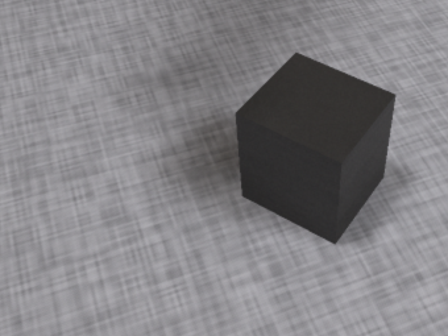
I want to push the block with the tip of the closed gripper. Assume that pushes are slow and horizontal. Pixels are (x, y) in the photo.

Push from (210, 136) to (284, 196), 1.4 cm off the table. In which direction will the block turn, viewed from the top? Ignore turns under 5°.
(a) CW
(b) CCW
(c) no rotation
b
